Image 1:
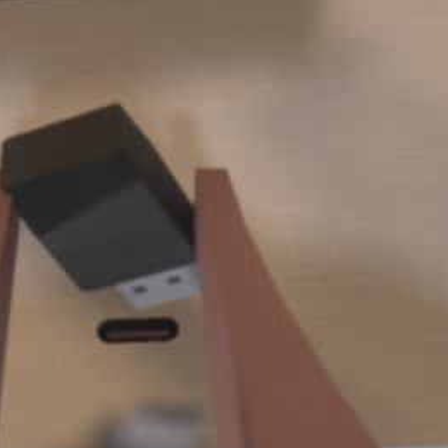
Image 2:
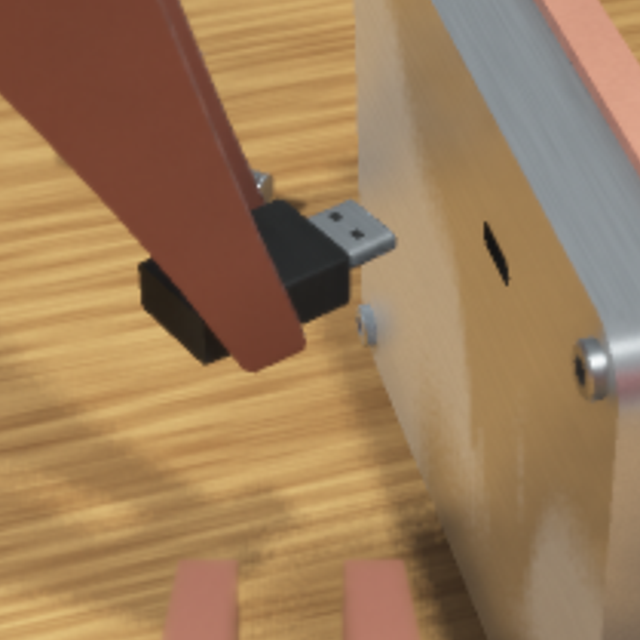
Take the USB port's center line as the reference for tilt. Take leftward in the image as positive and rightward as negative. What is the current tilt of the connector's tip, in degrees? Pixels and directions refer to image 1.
-22°
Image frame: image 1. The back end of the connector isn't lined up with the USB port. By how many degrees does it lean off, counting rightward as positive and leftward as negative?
-22°
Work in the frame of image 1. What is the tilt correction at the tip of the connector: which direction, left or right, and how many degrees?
Left, 22°
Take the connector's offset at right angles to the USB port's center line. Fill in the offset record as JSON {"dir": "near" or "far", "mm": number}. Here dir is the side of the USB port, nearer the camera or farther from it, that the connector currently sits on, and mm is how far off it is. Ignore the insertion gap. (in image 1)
{"dir": "near", "mm": 3.7}
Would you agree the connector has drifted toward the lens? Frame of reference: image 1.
Yes
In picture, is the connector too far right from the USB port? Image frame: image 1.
Yes
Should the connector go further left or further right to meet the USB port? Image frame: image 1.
left
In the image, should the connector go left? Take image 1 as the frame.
Yes
